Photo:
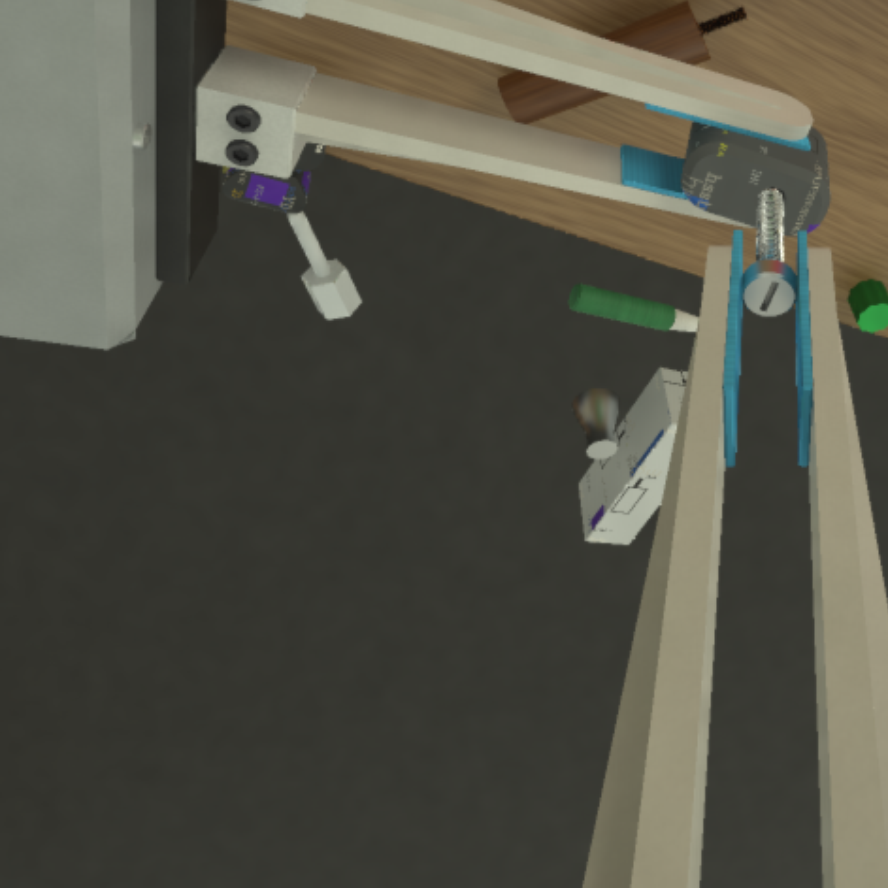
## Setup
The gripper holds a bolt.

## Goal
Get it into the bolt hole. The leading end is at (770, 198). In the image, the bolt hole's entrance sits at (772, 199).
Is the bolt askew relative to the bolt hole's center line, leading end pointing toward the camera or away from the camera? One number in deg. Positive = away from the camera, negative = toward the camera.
-1
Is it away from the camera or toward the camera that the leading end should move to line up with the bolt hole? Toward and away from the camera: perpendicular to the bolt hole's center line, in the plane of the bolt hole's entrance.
away
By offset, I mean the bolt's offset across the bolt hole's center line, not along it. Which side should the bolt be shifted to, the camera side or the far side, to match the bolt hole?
The far side, 16 mm.
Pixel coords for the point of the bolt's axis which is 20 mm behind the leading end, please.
(769, 258)
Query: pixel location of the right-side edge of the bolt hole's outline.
(784, 199)
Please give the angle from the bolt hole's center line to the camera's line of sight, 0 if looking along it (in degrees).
31
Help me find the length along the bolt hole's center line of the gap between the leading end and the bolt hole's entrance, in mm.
27
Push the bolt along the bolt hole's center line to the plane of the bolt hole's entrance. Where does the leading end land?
(772, 135)
